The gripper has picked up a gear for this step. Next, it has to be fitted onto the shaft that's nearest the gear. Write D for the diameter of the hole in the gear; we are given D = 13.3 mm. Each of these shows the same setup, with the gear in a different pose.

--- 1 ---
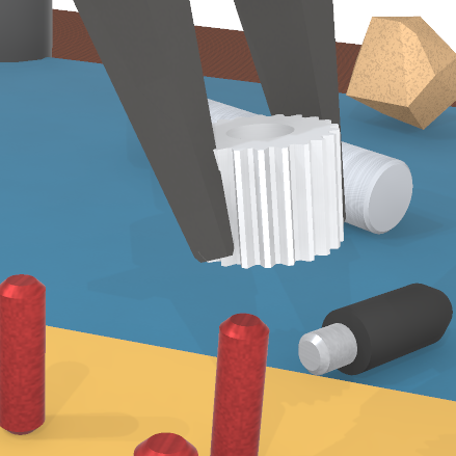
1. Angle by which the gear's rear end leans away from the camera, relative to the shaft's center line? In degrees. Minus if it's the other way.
+2

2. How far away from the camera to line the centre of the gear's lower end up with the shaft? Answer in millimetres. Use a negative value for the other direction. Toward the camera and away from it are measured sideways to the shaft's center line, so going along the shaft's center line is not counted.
-2.1

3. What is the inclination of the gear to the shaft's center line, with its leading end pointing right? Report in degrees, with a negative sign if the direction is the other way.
+8

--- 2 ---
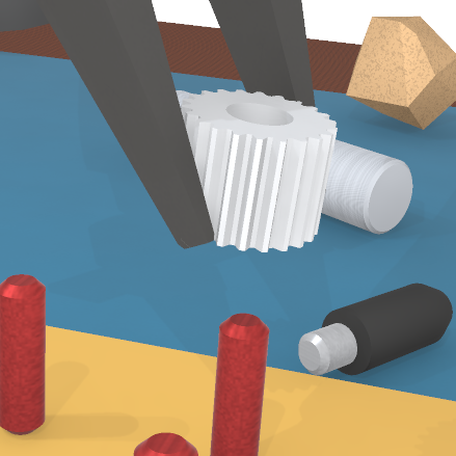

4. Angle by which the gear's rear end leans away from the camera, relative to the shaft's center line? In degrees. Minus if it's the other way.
-4

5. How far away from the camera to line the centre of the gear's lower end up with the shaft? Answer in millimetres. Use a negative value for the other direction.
-7.0

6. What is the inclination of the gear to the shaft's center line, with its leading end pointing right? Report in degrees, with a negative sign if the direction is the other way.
-4

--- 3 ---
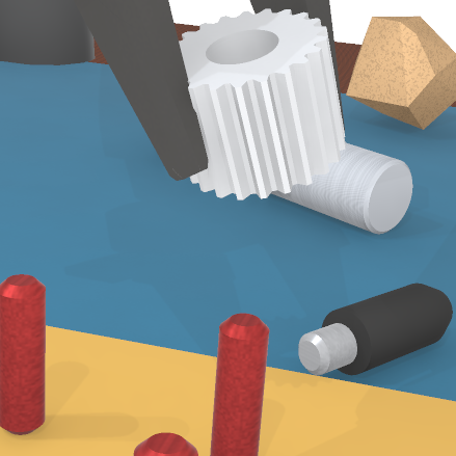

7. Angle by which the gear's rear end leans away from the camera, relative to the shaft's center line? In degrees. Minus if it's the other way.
-16

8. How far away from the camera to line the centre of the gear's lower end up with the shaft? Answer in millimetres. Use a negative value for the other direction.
+1.3

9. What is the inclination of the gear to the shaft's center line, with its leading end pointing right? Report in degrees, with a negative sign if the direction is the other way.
+15
